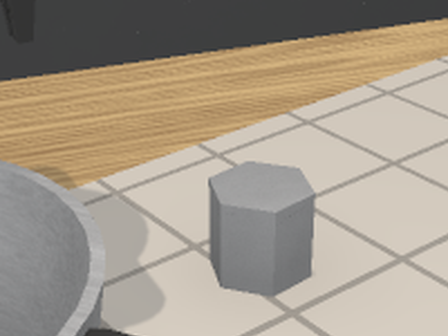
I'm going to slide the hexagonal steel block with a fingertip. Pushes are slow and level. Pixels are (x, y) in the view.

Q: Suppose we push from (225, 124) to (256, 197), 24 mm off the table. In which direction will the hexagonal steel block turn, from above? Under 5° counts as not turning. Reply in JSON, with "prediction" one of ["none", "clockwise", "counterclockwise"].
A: {"prediction": "none"}

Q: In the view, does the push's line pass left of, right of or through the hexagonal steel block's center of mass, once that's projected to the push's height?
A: Through it

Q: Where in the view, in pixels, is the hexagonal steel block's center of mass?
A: (260, 227)
